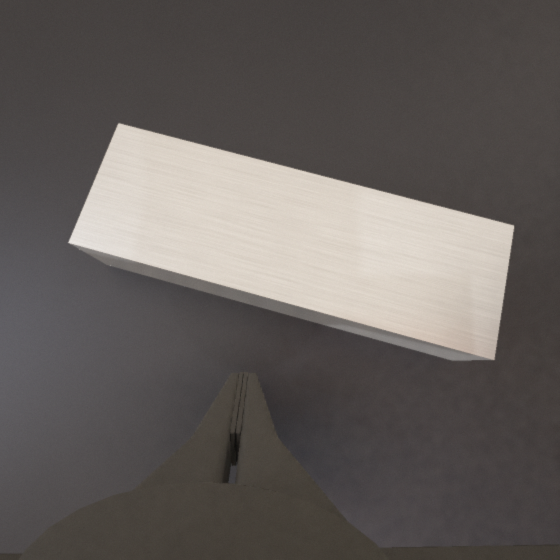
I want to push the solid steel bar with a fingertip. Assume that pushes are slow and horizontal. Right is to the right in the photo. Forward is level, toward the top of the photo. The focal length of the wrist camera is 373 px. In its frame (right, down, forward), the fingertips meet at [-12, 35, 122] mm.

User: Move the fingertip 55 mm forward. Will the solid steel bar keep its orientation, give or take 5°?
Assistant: No
